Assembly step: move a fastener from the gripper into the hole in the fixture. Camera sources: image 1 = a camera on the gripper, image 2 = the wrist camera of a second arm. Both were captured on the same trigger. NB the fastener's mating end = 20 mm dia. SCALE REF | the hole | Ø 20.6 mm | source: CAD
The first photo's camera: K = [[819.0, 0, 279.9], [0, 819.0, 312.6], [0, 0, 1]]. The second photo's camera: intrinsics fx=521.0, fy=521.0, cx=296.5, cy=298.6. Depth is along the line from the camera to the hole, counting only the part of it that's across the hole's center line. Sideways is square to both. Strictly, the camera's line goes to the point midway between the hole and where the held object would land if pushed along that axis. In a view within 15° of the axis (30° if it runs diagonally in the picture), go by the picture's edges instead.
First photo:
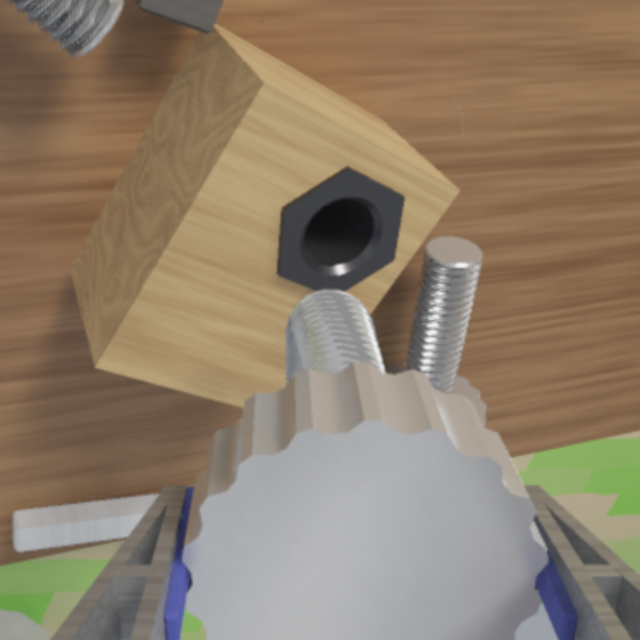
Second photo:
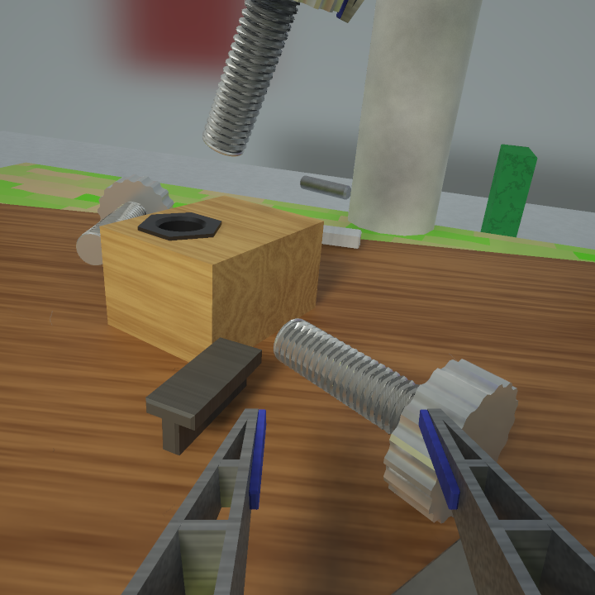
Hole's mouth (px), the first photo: (342, 236)
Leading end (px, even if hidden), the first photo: (328, 328)
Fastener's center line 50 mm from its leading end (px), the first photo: (344, 443)
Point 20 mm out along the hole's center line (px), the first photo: (372, 276)
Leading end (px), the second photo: (223, 144)
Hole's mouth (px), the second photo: (181, 223)
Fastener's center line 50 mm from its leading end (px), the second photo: (263, 30)
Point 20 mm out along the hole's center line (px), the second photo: (180, 181)
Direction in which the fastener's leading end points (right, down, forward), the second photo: [-0.39, 0.70, 0.60]
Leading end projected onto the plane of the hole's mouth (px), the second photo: (221, 227)
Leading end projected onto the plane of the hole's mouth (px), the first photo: (274, 245)
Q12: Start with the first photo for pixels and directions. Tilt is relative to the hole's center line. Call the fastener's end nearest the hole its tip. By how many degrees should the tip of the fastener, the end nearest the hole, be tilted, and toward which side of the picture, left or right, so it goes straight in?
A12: 8° to the left
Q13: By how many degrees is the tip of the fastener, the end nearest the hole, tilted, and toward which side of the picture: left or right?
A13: 8° to the right
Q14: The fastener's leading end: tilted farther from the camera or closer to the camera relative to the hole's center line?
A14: Farther
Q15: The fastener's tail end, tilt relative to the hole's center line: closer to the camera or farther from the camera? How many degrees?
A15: Closer, 23°
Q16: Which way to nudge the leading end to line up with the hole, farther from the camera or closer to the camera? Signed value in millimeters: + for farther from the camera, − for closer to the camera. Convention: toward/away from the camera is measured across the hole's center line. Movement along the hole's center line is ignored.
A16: +11.1
